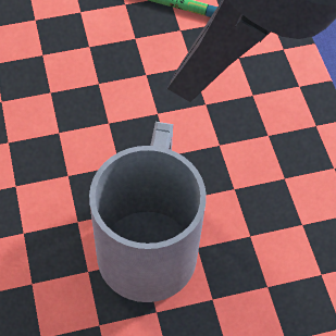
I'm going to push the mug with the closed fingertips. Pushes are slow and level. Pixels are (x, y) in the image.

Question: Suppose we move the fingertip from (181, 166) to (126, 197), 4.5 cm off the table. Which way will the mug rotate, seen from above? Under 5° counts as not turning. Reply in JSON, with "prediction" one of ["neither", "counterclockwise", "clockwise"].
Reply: {"prediction": "counterclockwise"}
